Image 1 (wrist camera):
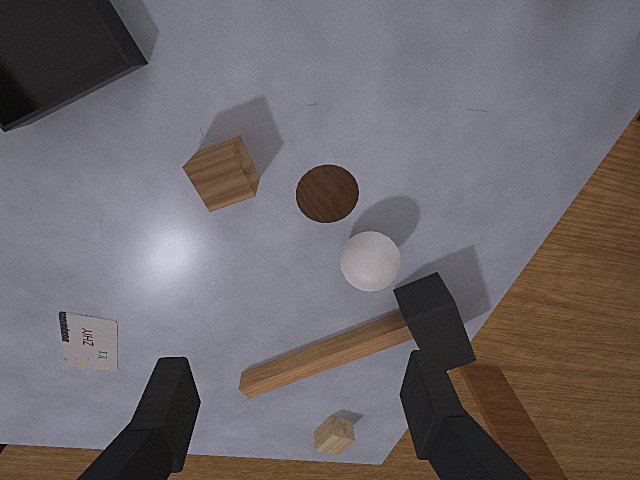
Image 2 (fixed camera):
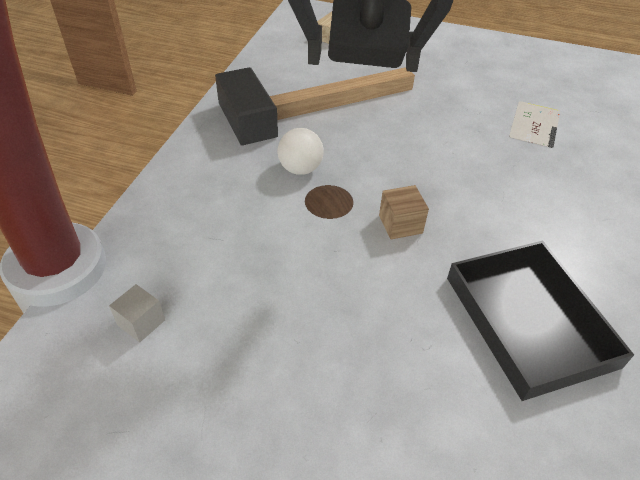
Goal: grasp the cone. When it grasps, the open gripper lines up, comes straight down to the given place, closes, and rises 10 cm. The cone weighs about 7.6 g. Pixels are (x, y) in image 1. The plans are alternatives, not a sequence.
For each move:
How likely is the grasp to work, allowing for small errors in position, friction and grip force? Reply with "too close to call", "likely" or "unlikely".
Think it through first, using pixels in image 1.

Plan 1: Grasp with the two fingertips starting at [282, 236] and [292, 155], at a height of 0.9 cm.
Way in: clear.
Between the pads: nothing. They close 0.6 cm short of it.
Answer: unlikely

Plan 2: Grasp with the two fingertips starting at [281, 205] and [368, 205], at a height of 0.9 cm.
Way in: clear.
The fingers overlap it by 0.6 cm from their tips.
They meet a corner or a slope.
That's too steep for friction to hold.
Answer: unlikely
